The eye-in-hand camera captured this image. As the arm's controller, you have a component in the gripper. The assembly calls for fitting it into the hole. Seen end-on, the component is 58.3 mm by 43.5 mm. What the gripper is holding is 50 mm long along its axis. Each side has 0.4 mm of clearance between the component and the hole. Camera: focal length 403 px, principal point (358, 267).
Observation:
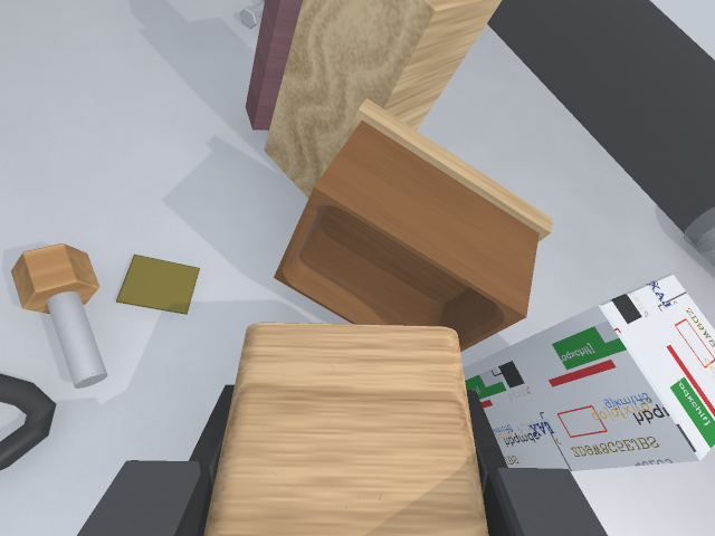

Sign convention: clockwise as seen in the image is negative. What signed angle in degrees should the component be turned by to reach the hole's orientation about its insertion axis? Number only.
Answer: -22
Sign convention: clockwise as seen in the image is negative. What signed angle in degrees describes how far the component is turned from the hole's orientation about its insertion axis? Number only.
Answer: 22
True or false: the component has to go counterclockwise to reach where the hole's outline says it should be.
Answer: False.
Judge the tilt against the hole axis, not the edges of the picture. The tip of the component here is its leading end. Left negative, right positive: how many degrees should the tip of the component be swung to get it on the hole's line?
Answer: 21°
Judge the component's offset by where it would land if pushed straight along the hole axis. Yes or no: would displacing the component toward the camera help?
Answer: Yes
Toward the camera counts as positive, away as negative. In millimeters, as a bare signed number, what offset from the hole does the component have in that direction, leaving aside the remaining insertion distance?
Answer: -11.3
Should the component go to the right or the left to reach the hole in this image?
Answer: The right
